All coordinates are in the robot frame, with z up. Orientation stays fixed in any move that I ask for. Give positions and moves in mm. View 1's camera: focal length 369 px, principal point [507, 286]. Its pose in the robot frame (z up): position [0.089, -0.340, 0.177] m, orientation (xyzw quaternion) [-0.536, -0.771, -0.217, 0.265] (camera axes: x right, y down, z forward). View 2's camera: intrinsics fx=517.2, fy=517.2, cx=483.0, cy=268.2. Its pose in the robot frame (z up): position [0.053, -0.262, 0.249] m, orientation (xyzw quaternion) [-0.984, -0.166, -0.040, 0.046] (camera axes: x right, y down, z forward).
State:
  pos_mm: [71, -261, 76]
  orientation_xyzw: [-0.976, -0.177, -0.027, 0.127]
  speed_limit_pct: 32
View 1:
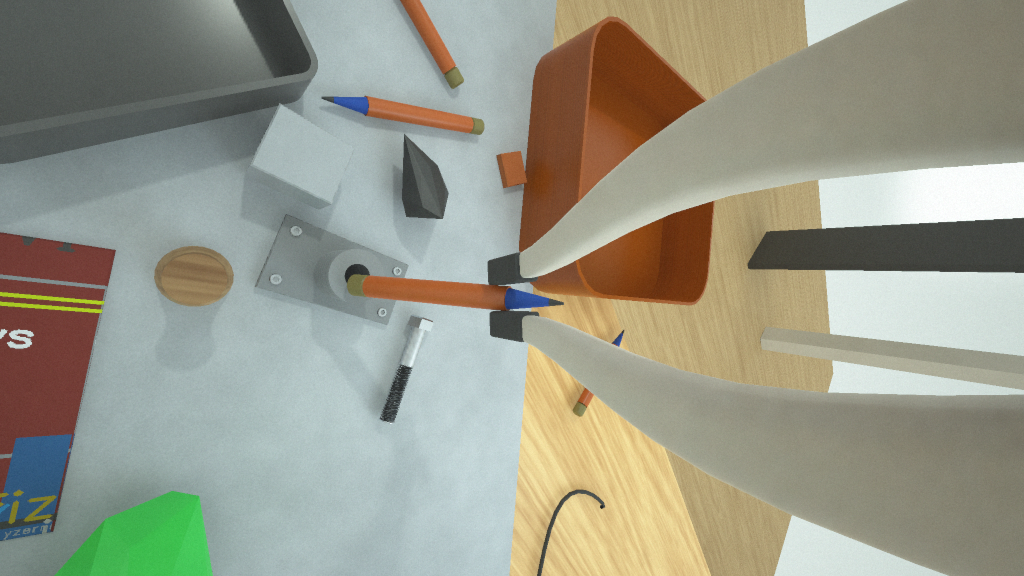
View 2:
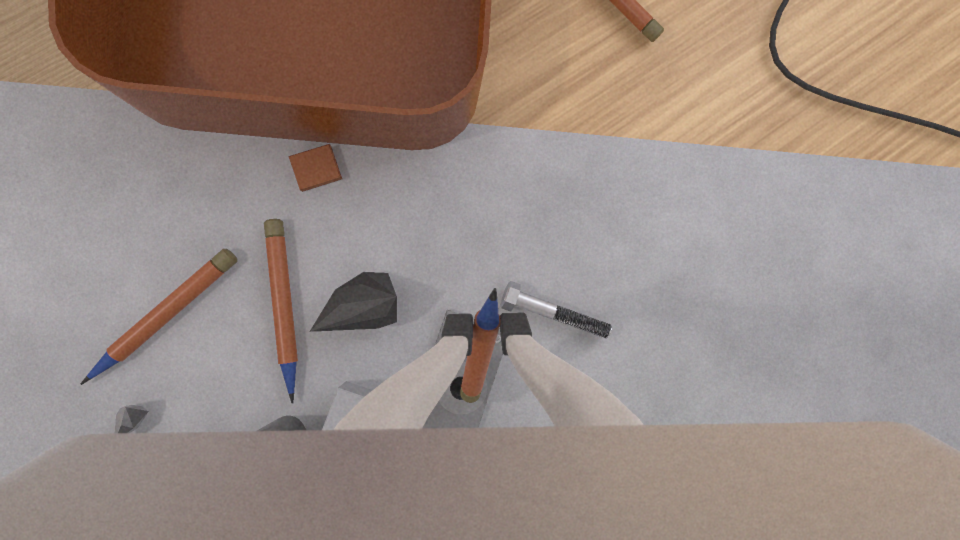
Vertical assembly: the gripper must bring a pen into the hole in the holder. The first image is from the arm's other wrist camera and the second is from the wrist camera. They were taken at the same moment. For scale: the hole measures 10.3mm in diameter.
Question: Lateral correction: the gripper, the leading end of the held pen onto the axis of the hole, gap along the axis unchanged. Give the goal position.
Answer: [67, -260, 76]

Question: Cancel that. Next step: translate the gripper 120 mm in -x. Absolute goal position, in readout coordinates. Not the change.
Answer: [-49, -261, 76]
